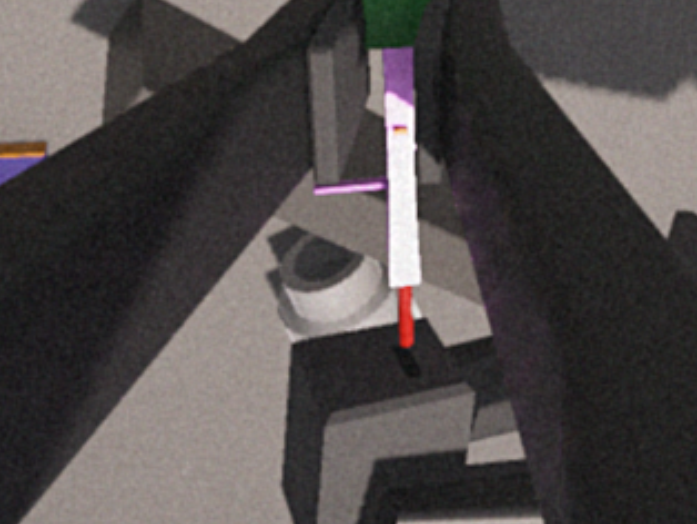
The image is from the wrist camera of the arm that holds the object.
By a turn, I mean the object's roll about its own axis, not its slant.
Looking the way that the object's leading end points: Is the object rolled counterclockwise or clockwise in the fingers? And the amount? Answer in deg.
counterclockwise, 10°
